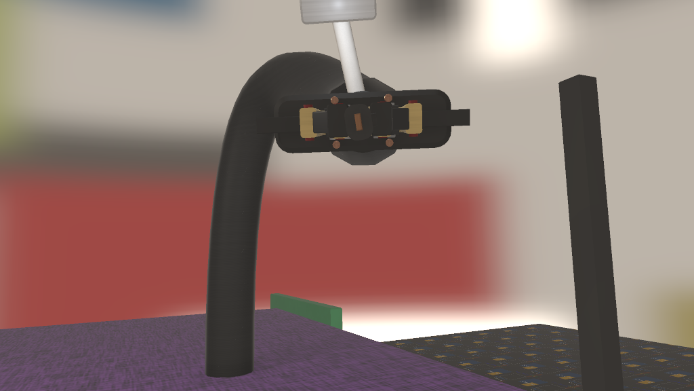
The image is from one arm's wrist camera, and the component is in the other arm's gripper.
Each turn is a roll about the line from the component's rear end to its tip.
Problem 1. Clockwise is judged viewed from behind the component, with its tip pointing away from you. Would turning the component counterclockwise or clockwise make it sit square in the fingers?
counterclockwise

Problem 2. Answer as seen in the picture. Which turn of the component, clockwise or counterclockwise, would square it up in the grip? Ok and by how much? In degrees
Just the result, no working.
clockwise, 6 deg

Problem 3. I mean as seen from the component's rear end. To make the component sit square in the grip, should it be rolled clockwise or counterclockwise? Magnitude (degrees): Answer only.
counterclockwise, 6 deg
